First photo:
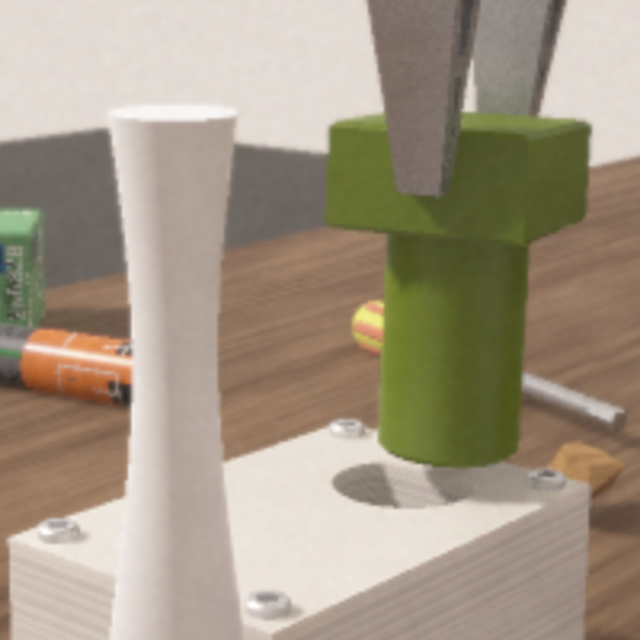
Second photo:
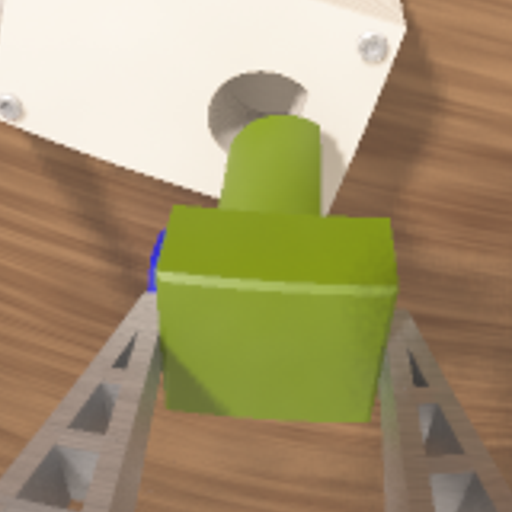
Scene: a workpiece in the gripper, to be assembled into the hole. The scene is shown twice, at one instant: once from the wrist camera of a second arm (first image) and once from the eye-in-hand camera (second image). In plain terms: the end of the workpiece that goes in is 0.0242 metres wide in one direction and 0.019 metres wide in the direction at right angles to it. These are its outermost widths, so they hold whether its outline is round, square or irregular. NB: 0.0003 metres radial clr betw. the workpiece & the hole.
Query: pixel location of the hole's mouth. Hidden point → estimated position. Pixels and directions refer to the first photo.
(403, 483)
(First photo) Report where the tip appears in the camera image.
(447, 449)
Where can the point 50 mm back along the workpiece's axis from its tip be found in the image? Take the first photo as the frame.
(461, 161)
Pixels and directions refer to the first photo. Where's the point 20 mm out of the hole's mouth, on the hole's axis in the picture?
(406, 371)
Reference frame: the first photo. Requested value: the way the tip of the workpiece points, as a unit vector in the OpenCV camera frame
[-0.03, 0.98, 0.18]
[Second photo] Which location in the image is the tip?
(284, 159)
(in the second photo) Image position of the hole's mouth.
(263, 121)
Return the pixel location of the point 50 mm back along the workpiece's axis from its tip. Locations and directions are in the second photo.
(273, 329)
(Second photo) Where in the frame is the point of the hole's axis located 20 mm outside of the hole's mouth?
(253, 172)
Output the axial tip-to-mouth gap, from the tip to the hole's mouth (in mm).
5.5 mm
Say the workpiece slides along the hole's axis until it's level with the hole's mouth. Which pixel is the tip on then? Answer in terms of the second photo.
(286, 145)
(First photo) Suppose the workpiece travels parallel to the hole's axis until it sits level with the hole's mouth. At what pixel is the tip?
(446, 480)
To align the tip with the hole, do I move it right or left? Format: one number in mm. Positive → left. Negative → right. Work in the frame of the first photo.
7.4
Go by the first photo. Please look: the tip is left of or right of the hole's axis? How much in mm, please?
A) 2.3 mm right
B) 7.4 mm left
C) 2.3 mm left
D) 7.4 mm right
D
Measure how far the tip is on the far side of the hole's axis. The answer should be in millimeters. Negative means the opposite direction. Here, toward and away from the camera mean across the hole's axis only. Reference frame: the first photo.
2.8
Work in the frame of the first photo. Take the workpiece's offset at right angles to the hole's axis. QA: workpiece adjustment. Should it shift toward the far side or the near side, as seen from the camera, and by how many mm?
Near side, 2.8 mm
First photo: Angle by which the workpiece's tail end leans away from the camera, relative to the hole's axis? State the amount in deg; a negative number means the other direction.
2
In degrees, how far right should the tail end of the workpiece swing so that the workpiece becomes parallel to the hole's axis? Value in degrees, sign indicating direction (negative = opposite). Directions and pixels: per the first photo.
-1
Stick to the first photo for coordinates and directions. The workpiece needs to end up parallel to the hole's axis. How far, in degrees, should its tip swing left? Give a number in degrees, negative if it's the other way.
-1
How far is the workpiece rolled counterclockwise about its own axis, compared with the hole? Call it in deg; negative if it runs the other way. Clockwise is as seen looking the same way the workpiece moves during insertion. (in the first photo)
14
